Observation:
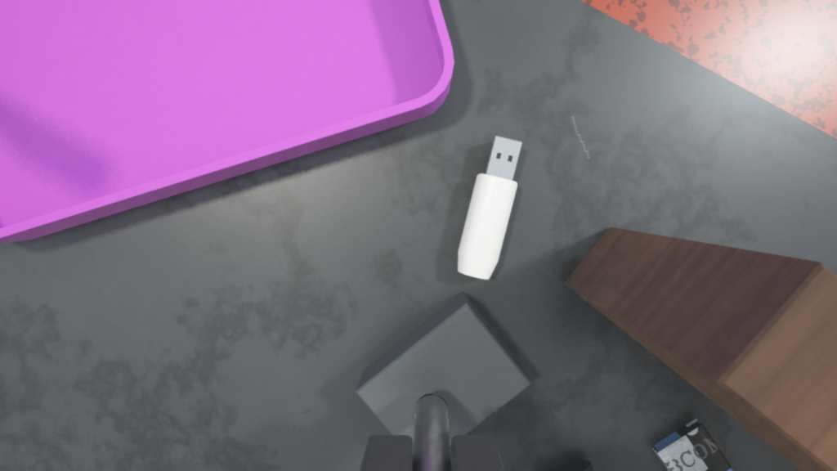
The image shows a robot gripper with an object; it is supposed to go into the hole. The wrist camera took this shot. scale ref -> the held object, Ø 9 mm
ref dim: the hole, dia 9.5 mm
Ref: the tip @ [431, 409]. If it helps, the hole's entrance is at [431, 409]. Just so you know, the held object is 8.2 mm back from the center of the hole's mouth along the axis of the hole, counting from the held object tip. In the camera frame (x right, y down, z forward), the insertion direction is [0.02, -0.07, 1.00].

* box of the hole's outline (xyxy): [415, 393, 447, 425]
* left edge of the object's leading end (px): [414, 409]
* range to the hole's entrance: 16.0 cm
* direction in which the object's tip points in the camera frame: [0.02, -0.24, 0.97]
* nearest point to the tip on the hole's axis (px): [431, 421]
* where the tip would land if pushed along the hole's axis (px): [431, 398]
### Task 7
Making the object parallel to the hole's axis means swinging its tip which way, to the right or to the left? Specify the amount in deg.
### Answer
0°
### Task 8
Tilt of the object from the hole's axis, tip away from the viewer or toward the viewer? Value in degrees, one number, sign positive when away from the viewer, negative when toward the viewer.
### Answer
-10
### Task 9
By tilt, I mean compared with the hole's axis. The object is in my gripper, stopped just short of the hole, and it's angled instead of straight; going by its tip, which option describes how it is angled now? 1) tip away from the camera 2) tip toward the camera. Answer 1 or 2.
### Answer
2
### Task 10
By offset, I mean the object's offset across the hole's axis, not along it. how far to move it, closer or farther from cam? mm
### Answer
farther, 3.3 mm
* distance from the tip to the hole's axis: 3.3 mm
